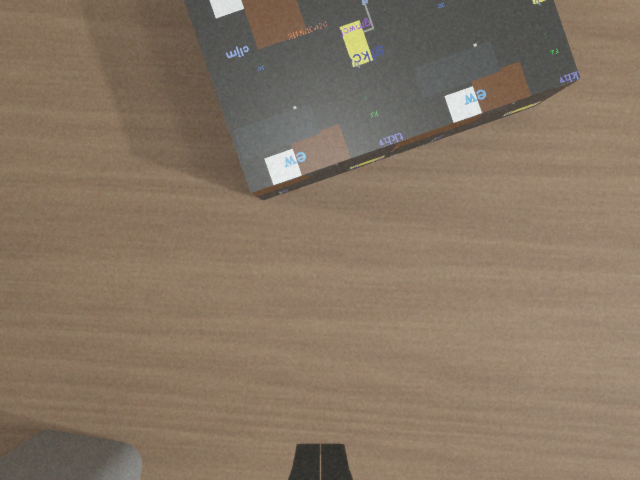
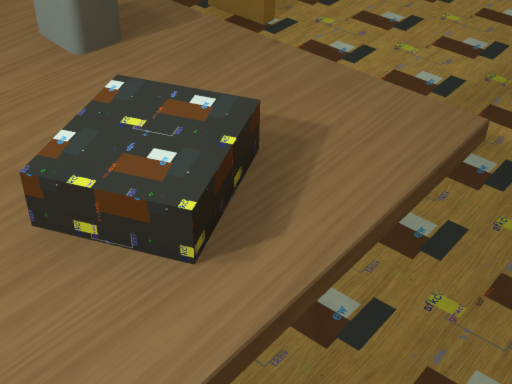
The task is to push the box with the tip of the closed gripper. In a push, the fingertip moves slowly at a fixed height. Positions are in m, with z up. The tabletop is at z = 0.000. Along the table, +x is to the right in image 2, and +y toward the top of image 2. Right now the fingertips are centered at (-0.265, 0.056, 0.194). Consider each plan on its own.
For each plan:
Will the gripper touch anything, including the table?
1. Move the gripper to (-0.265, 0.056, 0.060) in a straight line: No
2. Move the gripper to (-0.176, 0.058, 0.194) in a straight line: No
